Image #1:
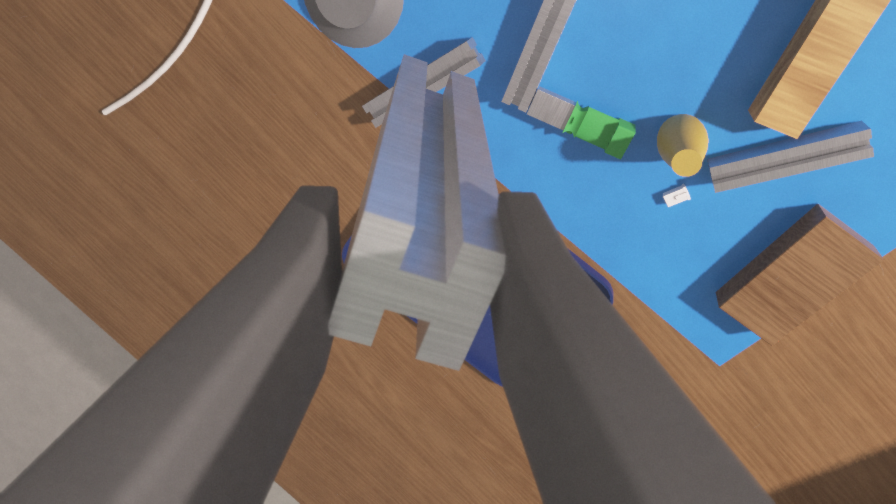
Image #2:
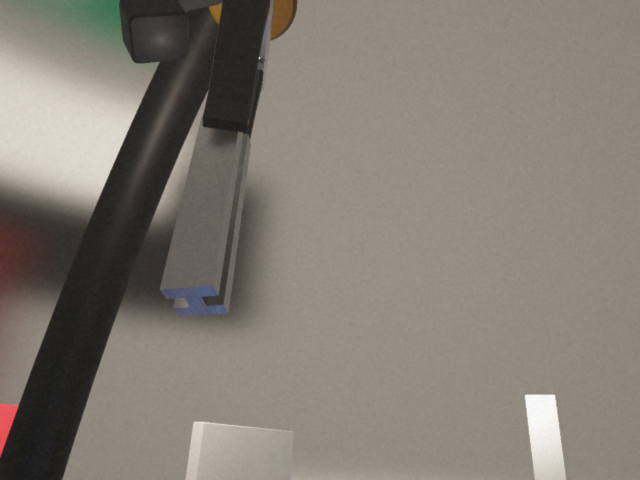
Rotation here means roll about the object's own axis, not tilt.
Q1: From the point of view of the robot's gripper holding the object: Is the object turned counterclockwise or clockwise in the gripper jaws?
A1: Clockwise
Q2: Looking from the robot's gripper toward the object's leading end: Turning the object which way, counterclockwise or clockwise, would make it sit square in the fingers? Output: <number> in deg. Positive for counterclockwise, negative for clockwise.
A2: 17
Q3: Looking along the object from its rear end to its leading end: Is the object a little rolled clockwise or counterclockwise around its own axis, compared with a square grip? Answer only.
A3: Clockwise
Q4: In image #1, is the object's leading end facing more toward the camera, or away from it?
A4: Away
